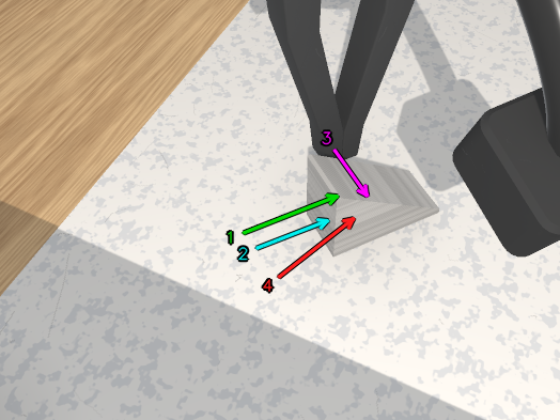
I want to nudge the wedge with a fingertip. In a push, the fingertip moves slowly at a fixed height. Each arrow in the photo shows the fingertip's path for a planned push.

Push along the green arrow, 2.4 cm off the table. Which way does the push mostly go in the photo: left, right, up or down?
right

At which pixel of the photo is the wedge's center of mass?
[359, 201]

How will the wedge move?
It slides along with almost no turn.
